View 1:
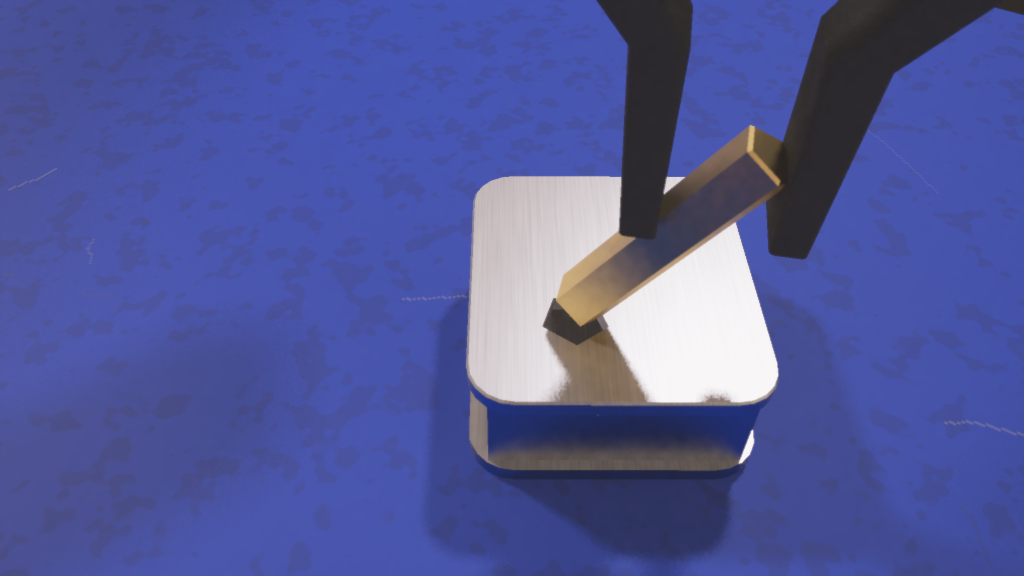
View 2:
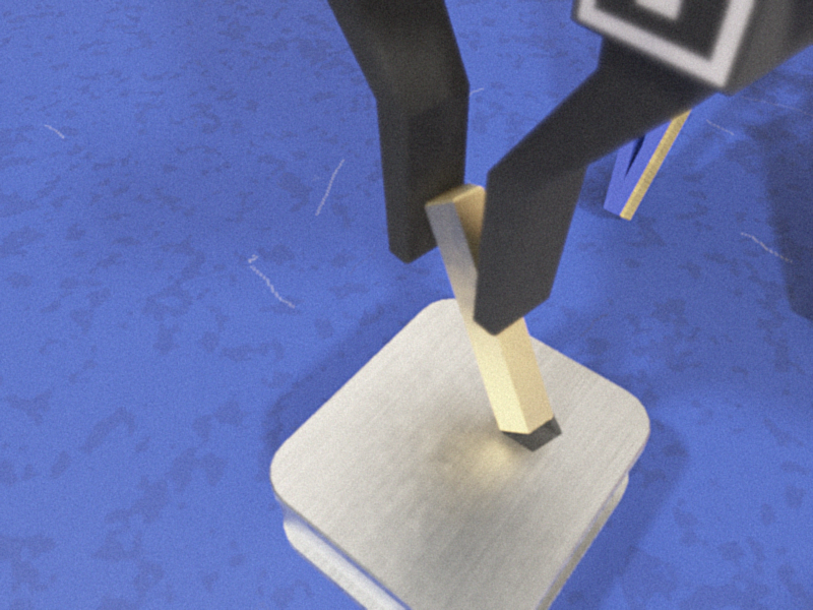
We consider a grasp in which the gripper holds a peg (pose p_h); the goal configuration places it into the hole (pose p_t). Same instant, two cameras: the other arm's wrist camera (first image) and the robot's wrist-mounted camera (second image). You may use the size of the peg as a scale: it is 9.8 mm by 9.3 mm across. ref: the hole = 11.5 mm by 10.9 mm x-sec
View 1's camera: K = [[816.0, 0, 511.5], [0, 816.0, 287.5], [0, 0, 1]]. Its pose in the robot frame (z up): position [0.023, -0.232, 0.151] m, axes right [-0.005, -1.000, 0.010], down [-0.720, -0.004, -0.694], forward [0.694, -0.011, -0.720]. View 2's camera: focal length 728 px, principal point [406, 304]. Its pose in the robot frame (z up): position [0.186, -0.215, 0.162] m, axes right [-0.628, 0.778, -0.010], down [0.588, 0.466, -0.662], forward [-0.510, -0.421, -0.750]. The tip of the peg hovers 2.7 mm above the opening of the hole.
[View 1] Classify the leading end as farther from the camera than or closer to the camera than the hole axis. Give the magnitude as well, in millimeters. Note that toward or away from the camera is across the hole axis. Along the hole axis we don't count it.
Farther, 1.5 mm

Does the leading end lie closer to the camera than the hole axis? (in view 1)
No

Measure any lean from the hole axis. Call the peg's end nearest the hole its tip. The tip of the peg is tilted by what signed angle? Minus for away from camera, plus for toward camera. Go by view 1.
-6°

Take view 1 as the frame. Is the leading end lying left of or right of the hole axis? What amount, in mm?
Right, 0.1 mm
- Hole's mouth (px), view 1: [575, 318]
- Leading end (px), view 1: [577, 301]
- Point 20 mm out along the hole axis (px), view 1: [583, 232]
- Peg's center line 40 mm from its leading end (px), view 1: [752, 170]
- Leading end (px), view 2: [526, 420]
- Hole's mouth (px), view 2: [530, 423]
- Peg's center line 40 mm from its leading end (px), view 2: [460, 214]
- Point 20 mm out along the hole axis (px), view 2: [545, 357]
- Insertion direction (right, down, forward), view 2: [0.01, 0.66, 0.75]
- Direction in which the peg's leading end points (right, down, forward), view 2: [0.32, 0.89, 0.32]
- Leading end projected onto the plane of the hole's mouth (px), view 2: [525, 428]
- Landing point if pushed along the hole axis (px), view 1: [576, 312]

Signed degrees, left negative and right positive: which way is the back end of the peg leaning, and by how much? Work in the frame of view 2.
-26°
